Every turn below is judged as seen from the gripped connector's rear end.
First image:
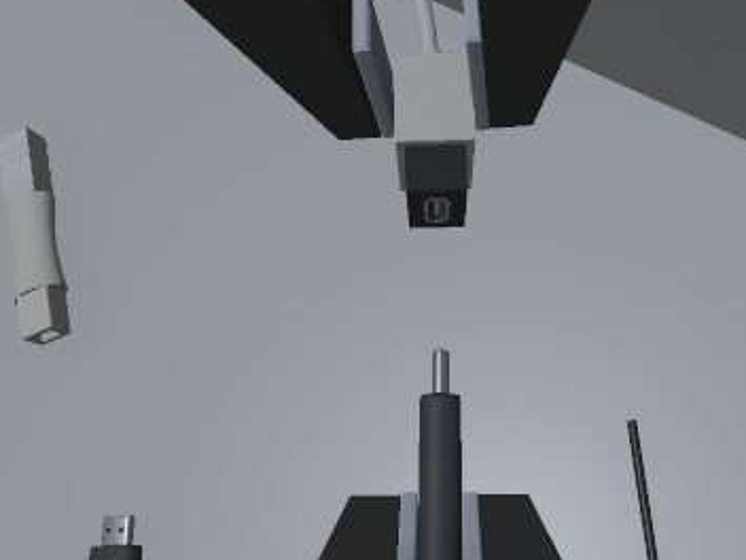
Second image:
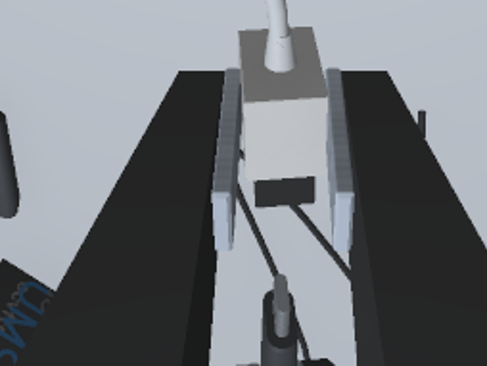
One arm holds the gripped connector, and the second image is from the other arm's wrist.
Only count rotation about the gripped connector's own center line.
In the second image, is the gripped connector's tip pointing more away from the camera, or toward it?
toward

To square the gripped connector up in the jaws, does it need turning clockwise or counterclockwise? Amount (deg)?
0°
